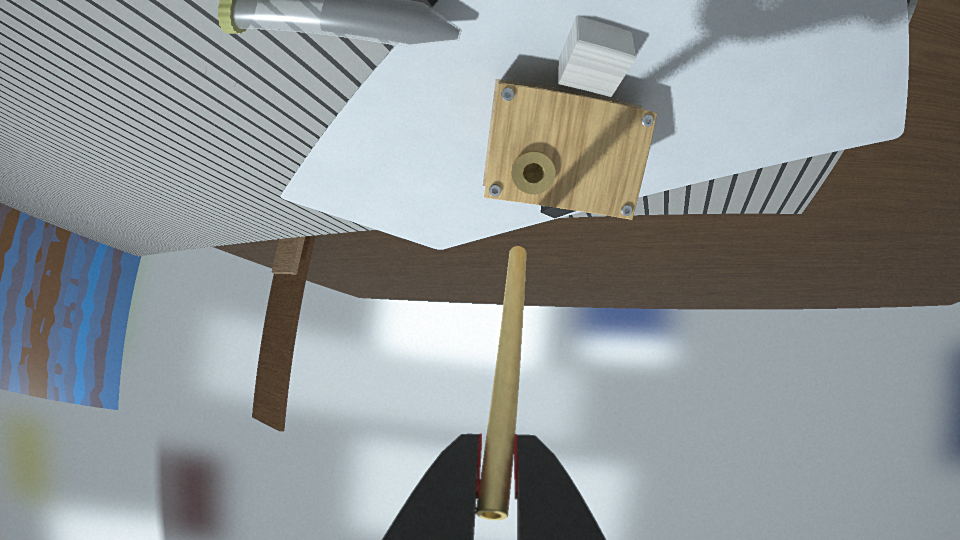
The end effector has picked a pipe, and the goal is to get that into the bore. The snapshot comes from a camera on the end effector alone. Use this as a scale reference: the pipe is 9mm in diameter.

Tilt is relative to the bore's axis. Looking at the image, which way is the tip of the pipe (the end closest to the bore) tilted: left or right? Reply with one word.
right

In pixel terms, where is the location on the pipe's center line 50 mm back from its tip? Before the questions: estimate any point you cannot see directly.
[512, 315]

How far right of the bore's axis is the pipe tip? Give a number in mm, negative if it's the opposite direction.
-15.2

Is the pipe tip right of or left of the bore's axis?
left

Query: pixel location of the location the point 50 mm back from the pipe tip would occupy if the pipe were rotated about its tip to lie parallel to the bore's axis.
[522, 306]

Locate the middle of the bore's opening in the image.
[533, 173]

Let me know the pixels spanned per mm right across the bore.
1.9

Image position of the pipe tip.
[517, 253]

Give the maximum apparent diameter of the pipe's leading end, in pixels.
17 px

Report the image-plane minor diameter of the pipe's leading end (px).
15 px

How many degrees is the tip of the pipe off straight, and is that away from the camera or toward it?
5°, toward the camera

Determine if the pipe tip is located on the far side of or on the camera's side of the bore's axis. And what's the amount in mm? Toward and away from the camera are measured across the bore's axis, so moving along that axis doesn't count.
far side, 37.1 mm

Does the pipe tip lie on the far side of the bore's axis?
yes

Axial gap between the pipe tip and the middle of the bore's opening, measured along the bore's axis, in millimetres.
Can't tell exactly when looking along the axis: probably 12 to 33 mm. A side view would help.

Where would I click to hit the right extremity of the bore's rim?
[543, 171]

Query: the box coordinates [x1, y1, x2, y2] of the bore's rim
[523, 163, 544, 183]

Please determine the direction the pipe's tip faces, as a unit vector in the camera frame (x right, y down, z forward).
[0.12, -0.56, 0.82]

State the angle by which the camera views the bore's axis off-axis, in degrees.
14 degrees

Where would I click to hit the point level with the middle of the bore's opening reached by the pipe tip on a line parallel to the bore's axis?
[516, 241]

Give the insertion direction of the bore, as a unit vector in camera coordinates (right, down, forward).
[0.05, -0.47, 0.88]
